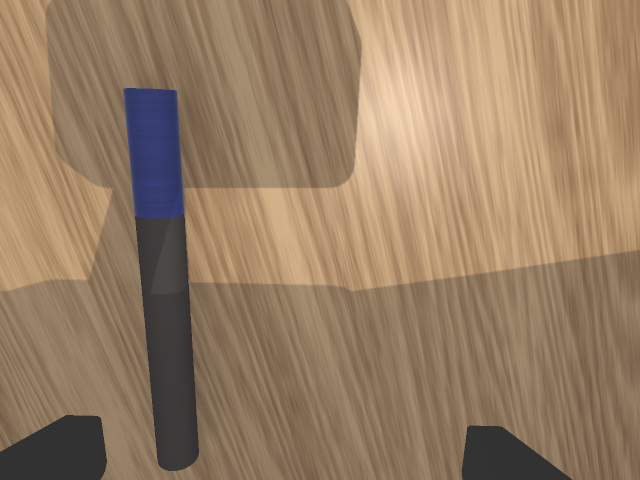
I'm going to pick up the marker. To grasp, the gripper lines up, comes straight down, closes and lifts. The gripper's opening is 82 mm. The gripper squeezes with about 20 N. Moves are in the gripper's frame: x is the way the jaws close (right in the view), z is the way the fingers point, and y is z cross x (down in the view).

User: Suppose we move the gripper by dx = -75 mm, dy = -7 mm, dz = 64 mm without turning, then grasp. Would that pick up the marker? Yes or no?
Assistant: Yes
